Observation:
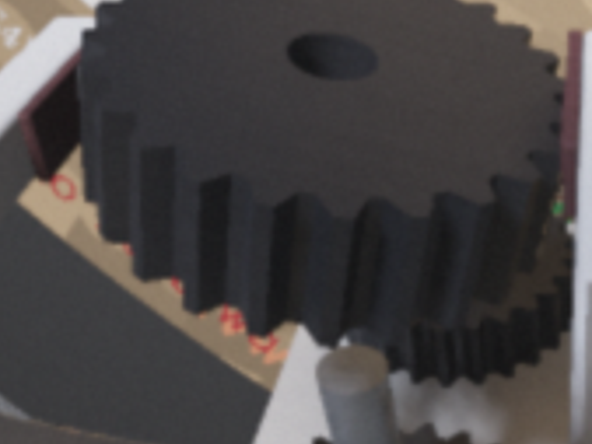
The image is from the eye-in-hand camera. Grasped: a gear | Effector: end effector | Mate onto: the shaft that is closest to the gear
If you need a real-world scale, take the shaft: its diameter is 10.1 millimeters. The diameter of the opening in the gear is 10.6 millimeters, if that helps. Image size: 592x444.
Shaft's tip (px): (351, 369)
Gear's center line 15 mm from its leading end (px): (330, 71)
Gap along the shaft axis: 0.0317 m
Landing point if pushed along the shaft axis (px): (351, 365)
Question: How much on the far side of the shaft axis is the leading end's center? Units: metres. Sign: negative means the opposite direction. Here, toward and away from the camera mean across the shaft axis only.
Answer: 0.0006
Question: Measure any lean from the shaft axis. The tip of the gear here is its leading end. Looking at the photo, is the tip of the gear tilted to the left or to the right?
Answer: To the left.
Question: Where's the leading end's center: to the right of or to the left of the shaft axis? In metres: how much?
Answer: Right, 0.0001 m
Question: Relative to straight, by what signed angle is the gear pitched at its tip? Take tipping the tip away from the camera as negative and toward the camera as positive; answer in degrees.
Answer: -6°
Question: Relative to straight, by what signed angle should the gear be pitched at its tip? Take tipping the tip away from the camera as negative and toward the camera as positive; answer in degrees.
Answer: +6°
